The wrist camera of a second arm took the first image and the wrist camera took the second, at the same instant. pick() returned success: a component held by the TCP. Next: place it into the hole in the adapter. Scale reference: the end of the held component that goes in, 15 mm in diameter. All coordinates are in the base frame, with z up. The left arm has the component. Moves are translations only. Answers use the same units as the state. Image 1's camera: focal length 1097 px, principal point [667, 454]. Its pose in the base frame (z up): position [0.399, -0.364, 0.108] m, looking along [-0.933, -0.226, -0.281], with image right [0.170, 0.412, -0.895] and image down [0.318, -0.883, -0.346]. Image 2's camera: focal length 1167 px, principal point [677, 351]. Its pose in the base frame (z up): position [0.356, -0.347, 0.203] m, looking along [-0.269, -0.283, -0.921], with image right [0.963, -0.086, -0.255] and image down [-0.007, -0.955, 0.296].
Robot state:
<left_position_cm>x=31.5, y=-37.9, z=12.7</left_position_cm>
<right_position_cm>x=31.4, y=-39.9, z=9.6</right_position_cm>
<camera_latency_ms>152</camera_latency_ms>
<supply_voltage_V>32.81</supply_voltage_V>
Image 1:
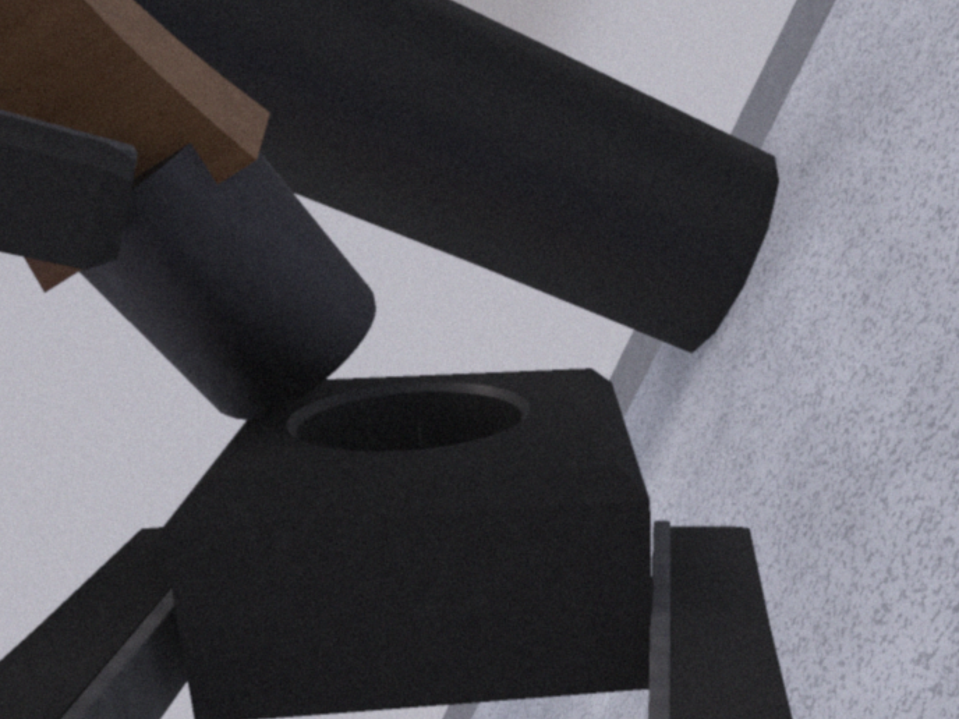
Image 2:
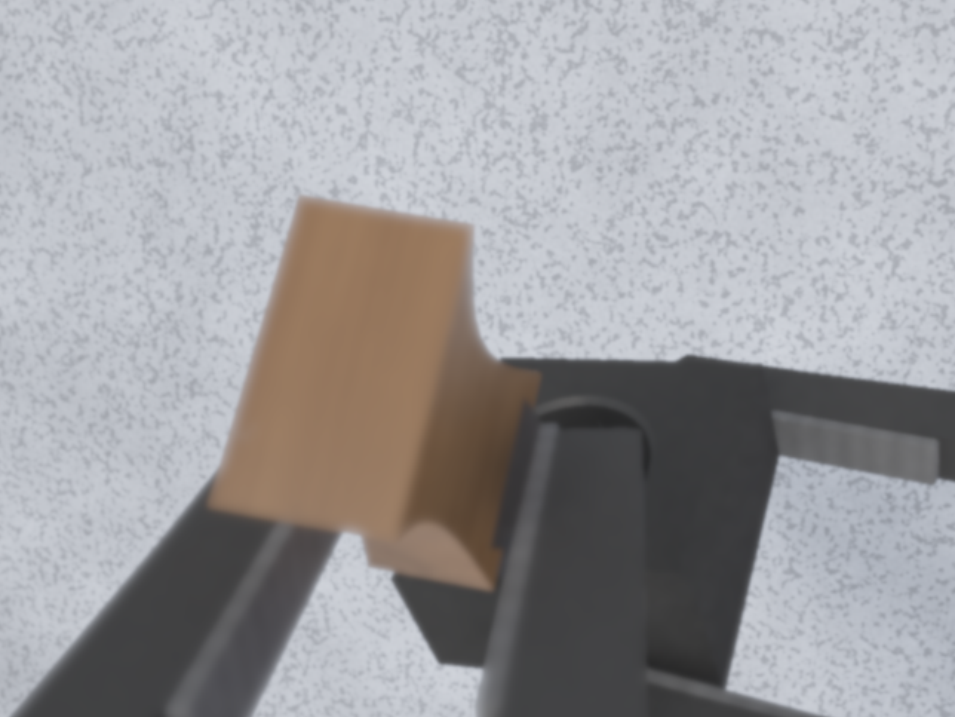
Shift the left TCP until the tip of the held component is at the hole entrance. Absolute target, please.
x=31.9, y=-37.9, z=11.8
